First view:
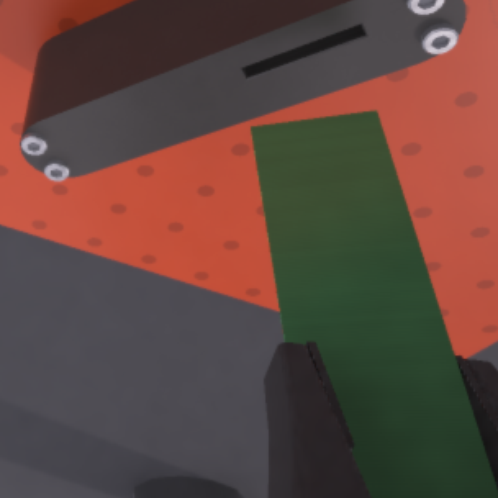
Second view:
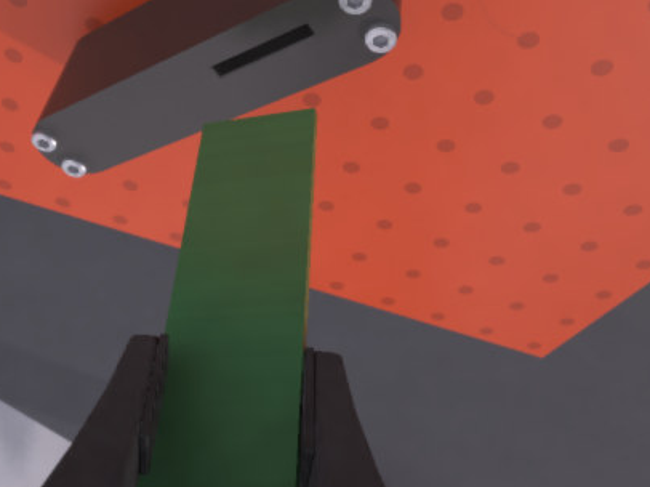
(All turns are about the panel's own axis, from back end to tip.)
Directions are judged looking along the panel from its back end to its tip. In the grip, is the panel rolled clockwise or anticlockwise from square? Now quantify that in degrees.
anticlockwise, 20.5°
